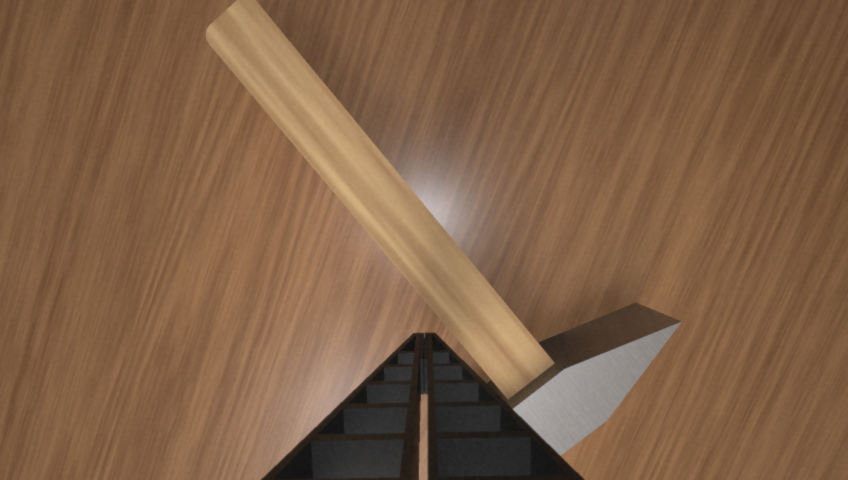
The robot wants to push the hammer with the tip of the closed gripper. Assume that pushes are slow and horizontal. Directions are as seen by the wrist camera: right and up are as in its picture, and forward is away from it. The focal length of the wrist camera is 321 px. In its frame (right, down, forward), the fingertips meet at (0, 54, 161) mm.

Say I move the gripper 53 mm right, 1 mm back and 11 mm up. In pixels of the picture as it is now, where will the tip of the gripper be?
(530, 325)

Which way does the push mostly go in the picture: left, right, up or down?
right

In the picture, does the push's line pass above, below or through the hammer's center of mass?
Above it

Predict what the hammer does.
It slides, and turns clockwise by about 40° (seen from above).
